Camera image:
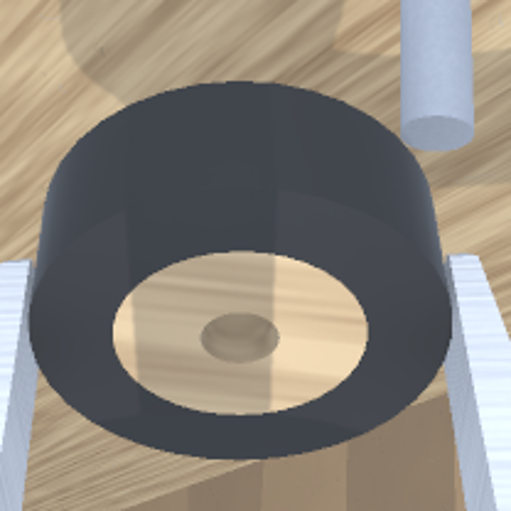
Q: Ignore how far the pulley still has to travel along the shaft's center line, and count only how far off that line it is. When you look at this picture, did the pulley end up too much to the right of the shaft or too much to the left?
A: left

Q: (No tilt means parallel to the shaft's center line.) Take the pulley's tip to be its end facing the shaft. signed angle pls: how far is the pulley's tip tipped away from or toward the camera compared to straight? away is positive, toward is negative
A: +18.5°

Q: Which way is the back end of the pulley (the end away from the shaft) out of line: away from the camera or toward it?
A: Toward it

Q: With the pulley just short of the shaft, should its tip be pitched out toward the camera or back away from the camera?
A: Out toward the camera

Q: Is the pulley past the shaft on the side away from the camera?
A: Yes

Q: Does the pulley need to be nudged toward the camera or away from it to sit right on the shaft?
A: Toward it

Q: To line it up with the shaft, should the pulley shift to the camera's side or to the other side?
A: the camera's side

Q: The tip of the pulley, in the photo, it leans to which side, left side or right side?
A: left

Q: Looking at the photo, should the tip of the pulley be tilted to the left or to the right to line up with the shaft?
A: To the right.
